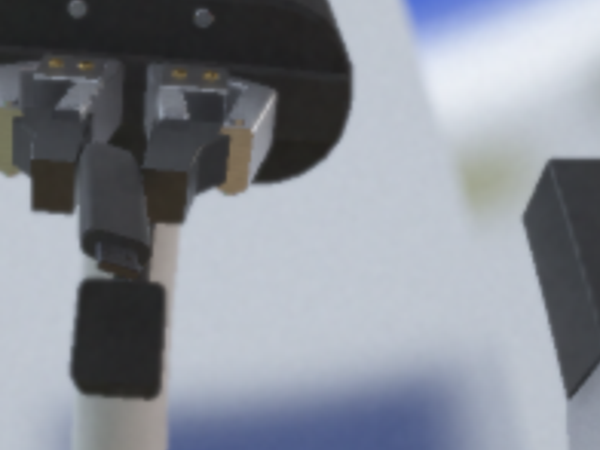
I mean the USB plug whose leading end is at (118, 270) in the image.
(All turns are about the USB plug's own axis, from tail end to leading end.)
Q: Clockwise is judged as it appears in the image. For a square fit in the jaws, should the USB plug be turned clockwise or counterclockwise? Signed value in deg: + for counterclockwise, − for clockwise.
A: 19

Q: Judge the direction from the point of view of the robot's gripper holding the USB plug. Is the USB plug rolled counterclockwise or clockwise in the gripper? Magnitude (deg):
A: counterclockwise, 19 degrees

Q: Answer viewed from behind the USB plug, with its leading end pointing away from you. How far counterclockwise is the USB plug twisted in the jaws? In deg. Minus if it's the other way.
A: 19

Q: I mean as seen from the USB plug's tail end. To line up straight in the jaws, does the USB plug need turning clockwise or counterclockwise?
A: clockwise
